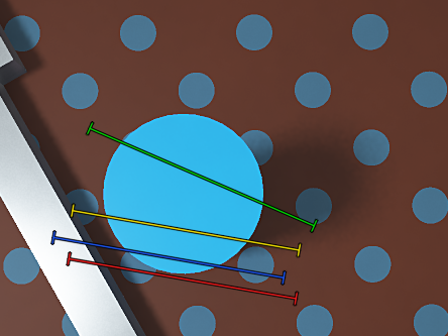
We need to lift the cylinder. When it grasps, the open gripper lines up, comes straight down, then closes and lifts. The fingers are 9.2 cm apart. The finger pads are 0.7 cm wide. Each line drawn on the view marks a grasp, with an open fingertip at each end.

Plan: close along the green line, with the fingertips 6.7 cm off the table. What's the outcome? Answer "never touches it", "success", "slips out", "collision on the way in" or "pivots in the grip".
success
